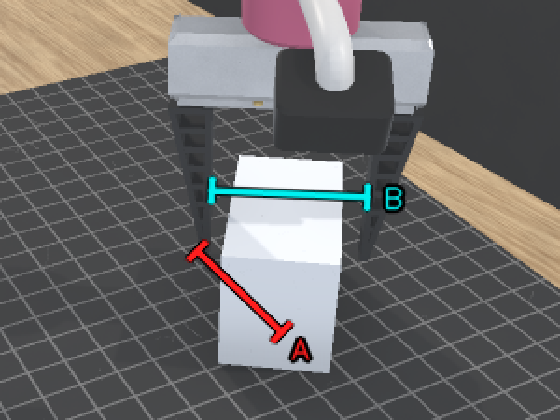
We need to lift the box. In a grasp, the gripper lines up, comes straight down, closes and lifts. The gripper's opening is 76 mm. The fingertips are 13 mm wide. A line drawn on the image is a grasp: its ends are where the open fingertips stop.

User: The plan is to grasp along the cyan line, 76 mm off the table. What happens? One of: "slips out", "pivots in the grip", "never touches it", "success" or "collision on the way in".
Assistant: never touches it
